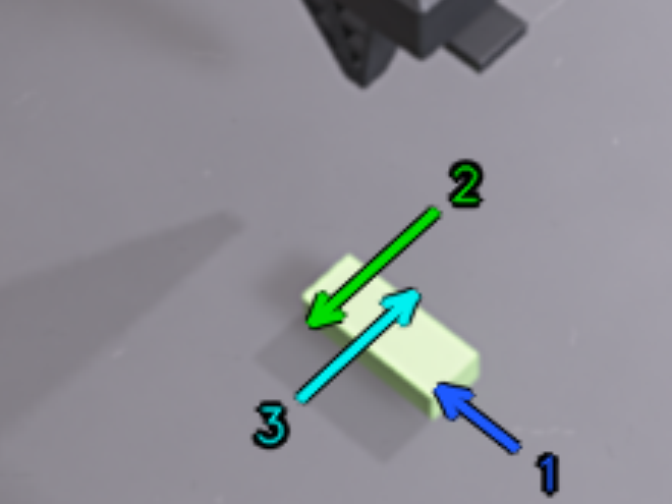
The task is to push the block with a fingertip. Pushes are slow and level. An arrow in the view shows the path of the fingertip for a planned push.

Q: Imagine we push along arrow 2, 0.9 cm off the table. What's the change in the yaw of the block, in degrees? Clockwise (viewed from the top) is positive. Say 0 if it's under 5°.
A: -47
